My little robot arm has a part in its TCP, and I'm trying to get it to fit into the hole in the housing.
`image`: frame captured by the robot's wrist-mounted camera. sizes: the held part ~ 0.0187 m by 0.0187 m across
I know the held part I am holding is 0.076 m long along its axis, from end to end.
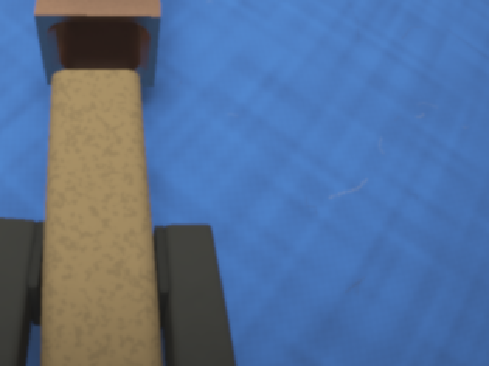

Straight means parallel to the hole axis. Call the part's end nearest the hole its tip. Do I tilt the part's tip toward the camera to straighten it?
Yes.

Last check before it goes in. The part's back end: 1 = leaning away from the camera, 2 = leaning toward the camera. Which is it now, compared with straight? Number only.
2

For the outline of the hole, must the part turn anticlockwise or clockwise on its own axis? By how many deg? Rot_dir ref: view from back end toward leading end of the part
anticlockwise, 2°

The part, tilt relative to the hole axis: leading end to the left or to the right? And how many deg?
left, 3°

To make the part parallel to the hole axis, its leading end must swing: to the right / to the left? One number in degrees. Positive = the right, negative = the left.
3

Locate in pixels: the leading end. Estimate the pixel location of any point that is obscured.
(95, 96)

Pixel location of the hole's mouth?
(98, 53)

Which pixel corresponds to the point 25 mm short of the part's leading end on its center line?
(97, 197)

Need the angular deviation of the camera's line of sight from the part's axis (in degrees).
52°

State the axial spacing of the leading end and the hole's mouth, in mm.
12 mm

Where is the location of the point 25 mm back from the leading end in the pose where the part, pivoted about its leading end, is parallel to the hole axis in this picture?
(90, 203)

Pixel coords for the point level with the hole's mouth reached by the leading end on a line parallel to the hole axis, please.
(97, 54)
